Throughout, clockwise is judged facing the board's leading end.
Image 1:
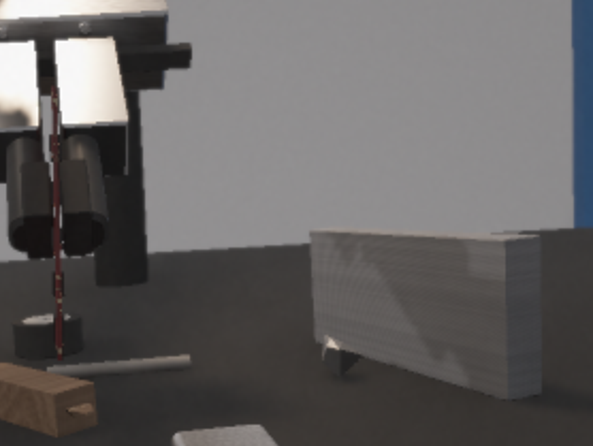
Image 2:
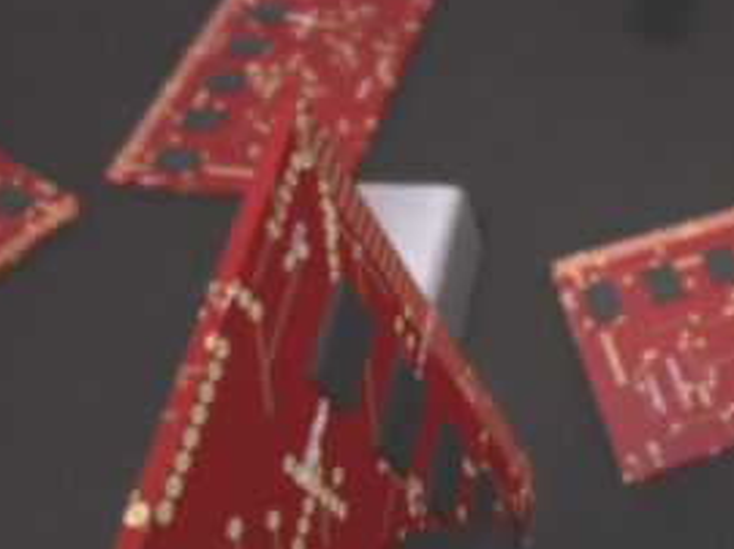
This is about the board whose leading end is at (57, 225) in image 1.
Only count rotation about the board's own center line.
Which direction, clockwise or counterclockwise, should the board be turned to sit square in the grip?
Counterclockwise
